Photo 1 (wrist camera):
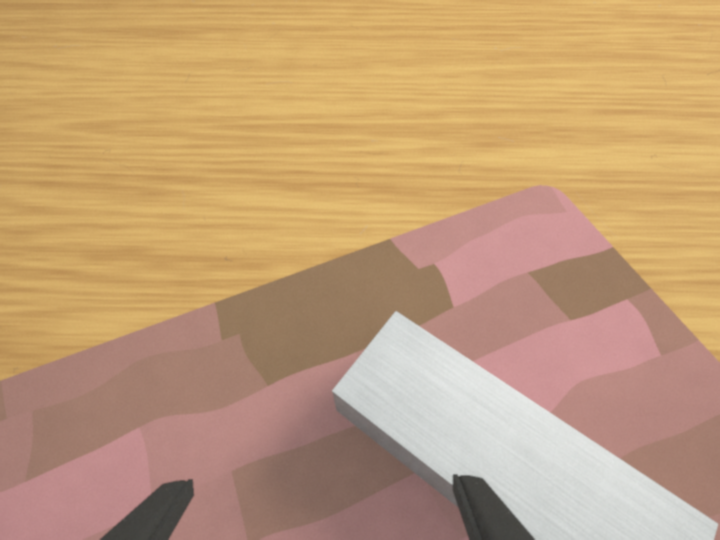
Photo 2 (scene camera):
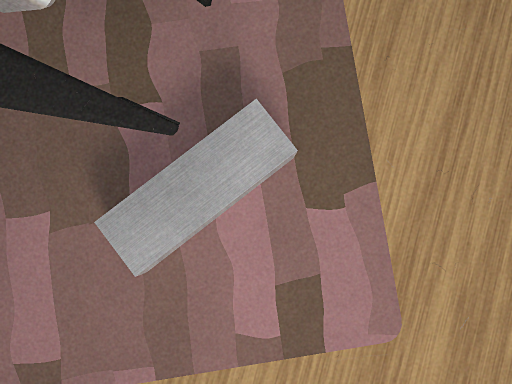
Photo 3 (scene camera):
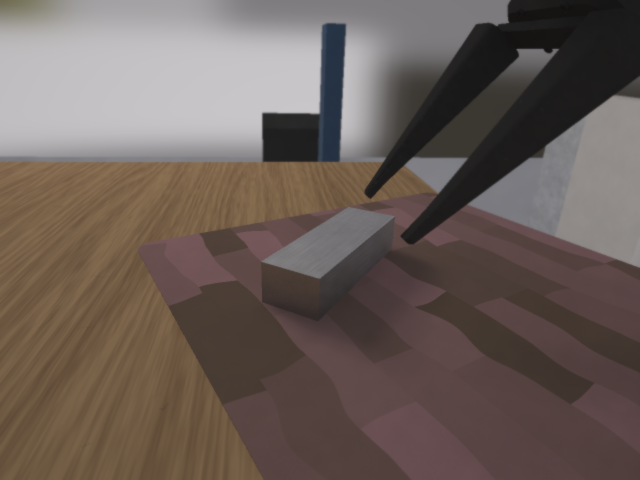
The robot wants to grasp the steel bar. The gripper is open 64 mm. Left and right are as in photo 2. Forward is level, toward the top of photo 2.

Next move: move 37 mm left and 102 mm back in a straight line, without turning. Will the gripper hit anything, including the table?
No.
